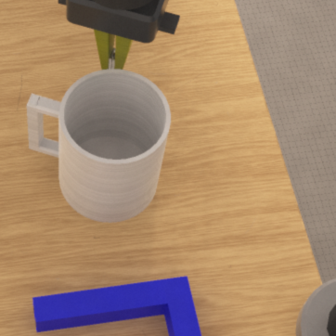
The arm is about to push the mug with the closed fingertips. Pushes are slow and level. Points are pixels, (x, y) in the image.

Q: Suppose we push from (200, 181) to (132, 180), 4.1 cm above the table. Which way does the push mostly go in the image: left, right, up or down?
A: left

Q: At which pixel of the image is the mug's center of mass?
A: (103, 150)

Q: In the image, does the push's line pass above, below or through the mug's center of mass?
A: Below it

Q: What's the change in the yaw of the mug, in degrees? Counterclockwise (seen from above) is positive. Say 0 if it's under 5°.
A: -14
